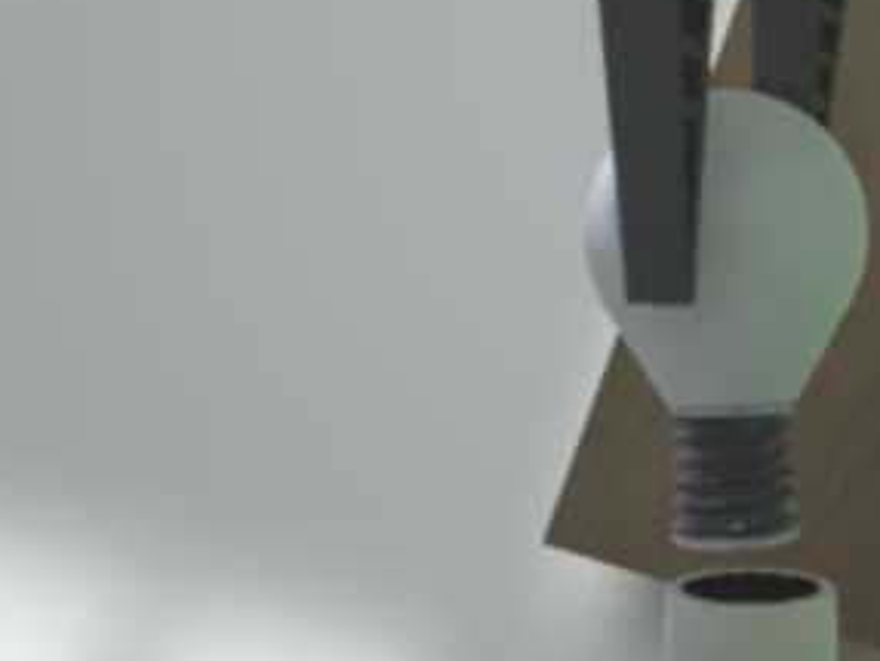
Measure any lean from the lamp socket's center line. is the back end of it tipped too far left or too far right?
left
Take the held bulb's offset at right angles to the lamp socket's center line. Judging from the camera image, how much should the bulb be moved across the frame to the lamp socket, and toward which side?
2 mm toward the right
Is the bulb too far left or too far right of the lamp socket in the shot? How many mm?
Left, 2 mm
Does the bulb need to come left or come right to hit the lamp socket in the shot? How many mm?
Right, 2 mm
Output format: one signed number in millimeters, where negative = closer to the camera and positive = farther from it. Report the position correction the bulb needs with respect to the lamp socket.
3
